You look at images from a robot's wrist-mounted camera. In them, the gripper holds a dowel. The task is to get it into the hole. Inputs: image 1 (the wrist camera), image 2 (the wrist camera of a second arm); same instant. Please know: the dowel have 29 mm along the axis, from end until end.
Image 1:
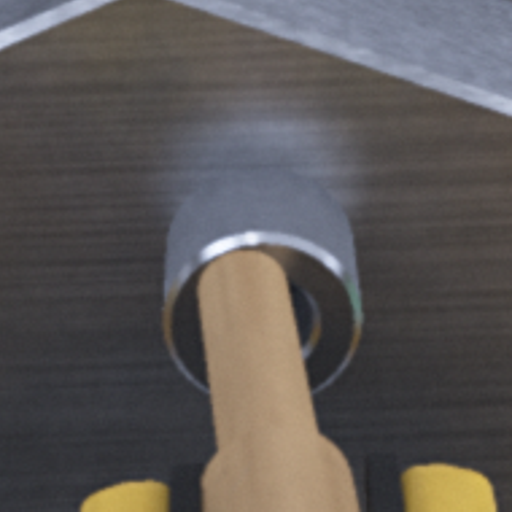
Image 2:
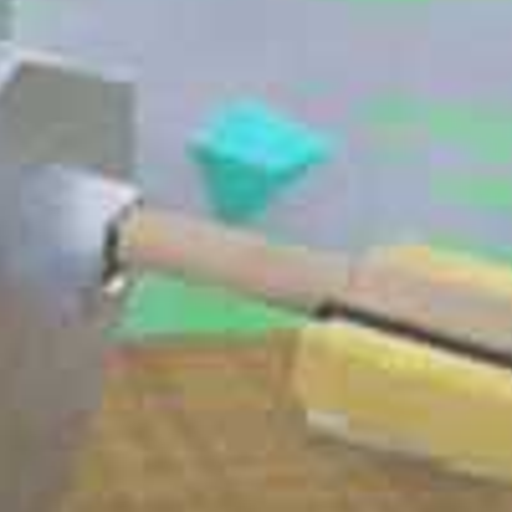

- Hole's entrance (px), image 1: [262, 324]
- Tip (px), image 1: [242, 286]
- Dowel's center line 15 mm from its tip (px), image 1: [270, 456]
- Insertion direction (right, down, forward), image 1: [-0.03, -0.32, 0.95]
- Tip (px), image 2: [124, 232]
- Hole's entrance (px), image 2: [121, 255]
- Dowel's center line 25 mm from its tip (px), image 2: [461, 326]
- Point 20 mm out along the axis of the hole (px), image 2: [374, 337]
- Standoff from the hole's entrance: 0.3 mm
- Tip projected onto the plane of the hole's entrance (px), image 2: [120, 231]
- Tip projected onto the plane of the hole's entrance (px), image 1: [242, 283]
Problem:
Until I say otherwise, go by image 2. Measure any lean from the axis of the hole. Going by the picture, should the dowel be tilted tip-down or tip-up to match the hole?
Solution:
tip-up
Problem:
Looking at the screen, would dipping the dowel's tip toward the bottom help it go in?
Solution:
No
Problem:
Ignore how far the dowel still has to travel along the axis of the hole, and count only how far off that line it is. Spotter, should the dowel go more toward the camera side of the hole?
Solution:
No
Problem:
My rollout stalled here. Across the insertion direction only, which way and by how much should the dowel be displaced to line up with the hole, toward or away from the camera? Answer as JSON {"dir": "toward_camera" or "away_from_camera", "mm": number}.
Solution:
{"dir": "away_from_camera", "mm": 2.1}
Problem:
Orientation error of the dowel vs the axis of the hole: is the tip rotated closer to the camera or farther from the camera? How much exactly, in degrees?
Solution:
Closer, 4°
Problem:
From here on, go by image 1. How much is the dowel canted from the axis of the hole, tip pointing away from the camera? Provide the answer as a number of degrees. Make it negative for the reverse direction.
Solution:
0
